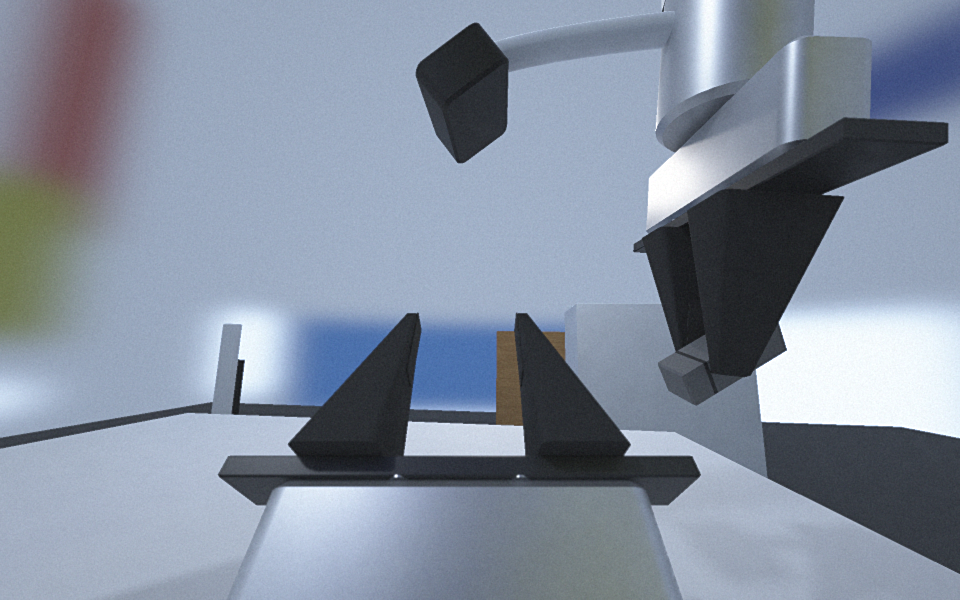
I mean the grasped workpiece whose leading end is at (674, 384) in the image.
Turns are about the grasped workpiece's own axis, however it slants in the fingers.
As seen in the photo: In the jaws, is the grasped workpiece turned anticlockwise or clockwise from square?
Clockwise
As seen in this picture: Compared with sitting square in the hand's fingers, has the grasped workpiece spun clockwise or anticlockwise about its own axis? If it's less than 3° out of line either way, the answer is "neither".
Clockwise
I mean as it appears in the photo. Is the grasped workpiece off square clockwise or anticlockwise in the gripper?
Clockwise
